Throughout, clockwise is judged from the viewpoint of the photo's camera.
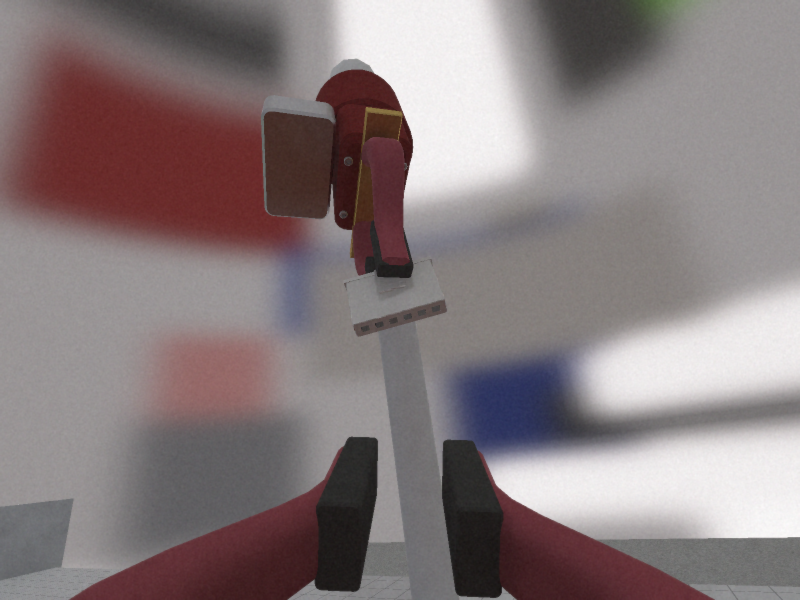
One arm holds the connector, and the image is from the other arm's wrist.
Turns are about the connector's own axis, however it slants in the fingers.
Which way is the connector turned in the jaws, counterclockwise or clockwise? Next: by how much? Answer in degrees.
21 degrees counterclockwise
